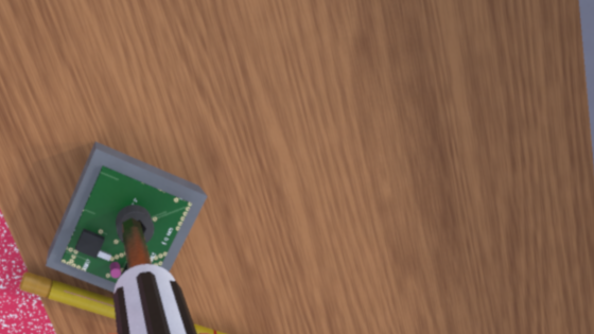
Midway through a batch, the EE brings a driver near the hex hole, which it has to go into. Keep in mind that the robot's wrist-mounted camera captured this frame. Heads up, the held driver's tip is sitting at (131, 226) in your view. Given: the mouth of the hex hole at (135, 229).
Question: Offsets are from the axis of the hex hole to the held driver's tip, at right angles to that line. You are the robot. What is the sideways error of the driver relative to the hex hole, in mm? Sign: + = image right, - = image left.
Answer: -1.4 mm
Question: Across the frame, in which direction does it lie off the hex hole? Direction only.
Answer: left
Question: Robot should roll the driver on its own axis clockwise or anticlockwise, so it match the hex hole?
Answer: clockwise
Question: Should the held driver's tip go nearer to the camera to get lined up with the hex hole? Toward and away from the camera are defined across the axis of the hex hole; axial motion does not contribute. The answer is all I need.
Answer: no
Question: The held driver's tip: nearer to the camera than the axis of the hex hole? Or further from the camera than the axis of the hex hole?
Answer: nearer
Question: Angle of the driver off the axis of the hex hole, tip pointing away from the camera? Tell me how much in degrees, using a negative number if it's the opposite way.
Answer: -3.6
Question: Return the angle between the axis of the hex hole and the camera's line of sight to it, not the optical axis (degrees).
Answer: 18.3
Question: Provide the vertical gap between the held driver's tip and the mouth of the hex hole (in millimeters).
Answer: 3.2
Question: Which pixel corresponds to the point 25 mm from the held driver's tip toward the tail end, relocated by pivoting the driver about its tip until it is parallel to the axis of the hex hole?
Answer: (136, 248)
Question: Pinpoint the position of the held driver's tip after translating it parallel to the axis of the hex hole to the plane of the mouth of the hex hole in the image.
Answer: (130, 224)
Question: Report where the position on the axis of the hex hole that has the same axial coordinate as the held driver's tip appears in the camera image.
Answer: (136, 232)
